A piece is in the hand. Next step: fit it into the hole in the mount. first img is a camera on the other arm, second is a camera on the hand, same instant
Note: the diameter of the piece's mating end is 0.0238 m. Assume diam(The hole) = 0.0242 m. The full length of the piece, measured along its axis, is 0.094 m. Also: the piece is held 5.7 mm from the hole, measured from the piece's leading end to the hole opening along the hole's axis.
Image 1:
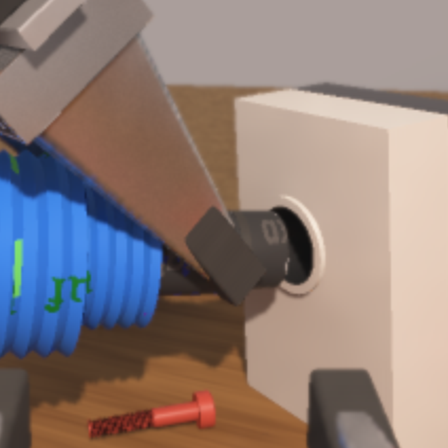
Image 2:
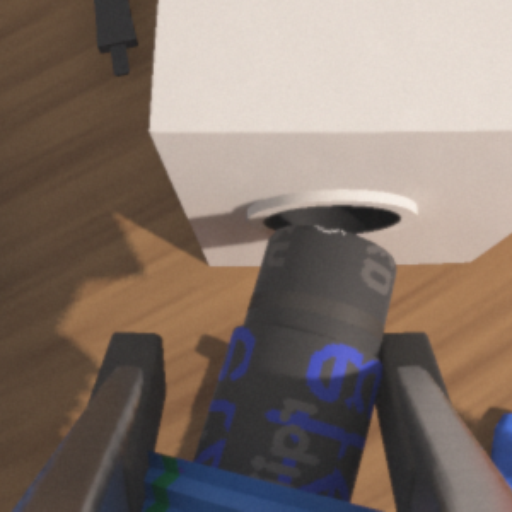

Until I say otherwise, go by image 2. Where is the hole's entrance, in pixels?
x=332, y=221

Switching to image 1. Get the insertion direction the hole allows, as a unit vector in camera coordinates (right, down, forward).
[0.84, -0.13, 0.52]

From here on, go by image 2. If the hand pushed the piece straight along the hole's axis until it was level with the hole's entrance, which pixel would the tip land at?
x=332, y=221

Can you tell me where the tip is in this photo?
x=333, y=252

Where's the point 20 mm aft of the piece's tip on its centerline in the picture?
x=306, y=357

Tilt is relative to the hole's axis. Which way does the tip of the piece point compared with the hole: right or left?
Right

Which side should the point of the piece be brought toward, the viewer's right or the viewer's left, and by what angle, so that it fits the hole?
The viewer's left, 14°

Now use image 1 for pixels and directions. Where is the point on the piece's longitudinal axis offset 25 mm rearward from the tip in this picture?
x=197, y=250

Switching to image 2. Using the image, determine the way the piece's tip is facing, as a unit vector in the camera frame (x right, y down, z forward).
[0.26, -0.81, 0.52]

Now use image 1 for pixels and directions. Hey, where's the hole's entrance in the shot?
x=287, y=245

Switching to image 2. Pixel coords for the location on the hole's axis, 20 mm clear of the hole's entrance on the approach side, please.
x=334, y=331

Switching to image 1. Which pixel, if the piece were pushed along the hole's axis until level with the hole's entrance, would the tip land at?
x=287, y=244

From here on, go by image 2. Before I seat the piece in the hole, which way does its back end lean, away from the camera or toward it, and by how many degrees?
Toward the camera, by 10 degrees.

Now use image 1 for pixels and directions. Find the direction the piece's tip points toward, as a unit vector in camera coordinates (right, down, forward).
[0.95, 0.05, 0.30]

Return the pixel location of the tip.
x=273, y=249

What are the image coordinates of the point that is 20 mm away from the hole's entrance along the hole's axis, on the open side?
x=236, y=260
